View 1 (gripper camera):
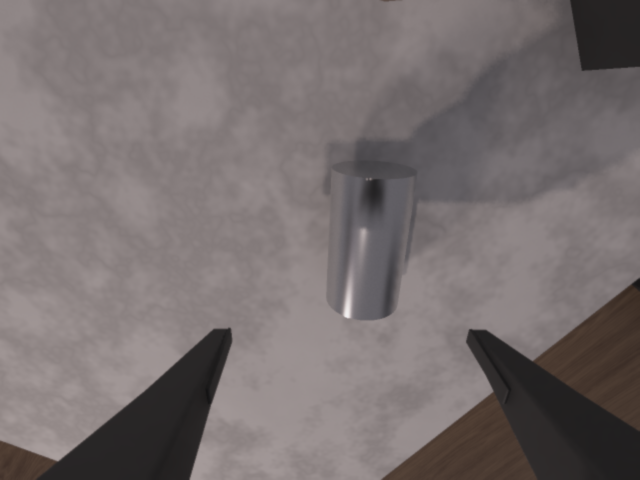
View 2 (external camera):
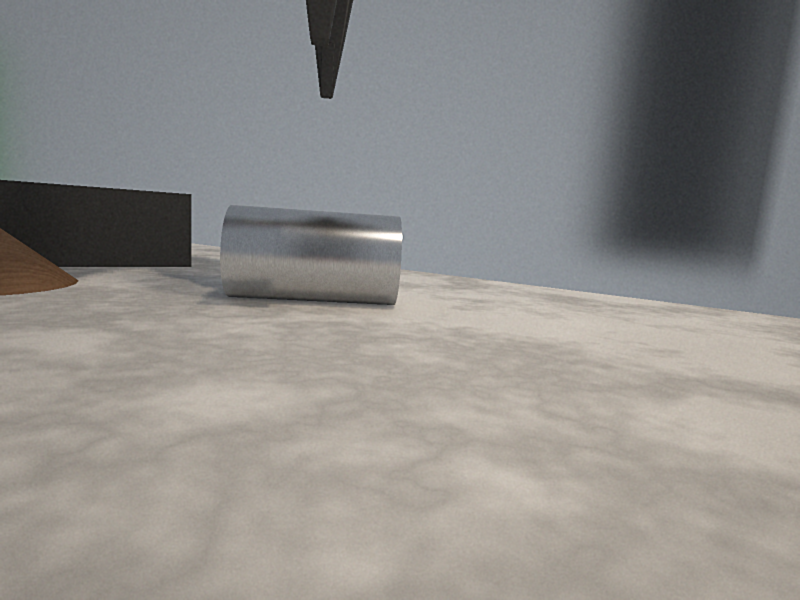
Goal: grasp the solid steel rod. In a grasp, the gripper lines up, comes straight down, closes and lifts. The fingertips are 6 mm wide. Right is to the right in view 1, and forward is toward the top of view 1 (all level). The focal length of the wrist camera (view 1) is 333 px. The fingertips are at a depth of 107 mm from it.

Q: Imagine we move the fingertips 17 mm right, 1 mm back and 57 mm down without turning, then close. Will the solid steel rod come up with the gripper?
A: No

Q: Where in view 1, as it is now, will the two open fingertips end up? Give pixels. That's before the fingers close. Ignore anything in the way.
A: [295, 255] and [453, 257]
